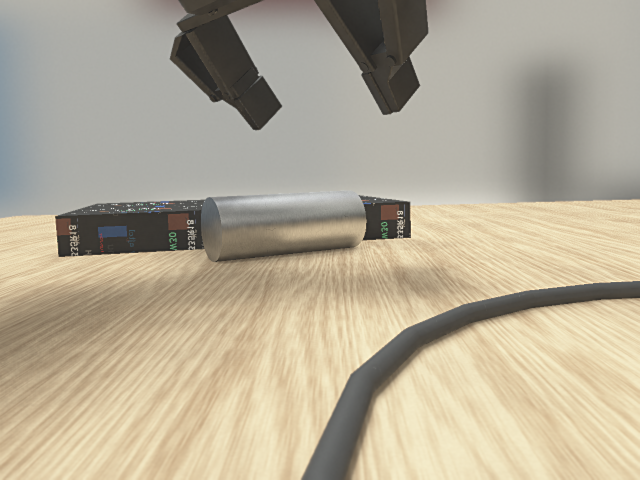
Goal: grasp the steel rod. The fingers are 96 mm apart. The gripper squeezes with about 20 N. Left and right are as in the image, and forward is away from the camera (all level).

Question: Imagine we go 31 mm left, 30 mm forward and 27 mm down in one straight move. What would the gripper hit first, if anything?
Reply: Nothing
